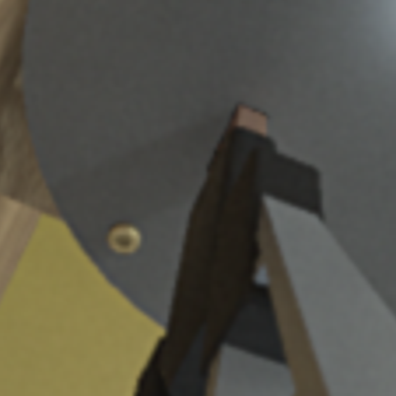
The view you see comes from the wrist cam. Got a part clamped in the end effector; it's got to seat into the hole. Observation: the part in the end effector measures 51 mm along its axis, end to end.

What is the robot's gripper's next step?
It's lined up and straight, so push it straight in.
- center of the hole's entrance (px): [236, 143]
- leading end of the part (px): [237, 144]
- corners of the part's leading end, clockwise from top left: [239, 104], [267, 116], [235, 182], [207, 171]
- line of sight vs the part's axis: 25°
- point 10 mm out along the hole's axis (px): [232, 174]
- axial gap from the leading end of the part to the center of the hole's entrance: 0.2 mm
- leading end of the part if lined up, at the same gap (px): [236, 144]
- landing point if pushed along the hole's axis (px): [237, 143]
